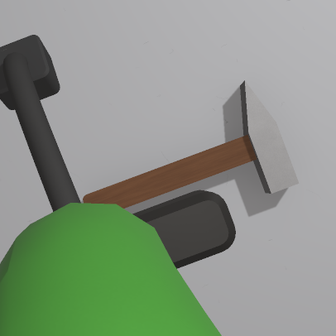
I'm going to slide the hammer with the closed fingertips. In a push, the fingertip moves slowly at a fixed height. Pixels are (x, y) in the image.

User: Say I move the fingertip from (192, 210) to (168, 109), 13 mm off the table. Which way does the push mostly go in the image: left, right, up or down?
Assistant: up

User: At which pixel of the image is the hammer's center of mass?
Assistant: (256, 148)

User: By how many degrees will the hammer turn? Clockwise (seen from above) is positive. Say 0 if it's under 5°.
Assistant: 50
